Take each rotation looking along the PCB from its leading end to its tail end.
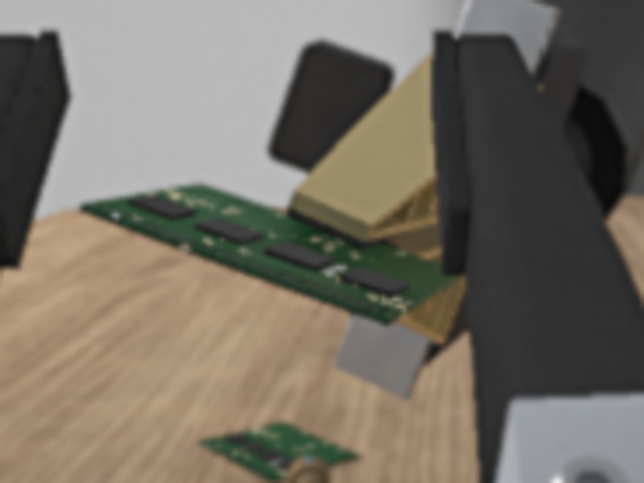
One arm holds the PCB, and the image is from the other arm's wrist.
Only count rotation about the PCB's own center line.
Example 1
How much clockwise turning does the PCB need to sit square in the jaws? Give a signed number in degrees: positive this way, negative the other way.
6
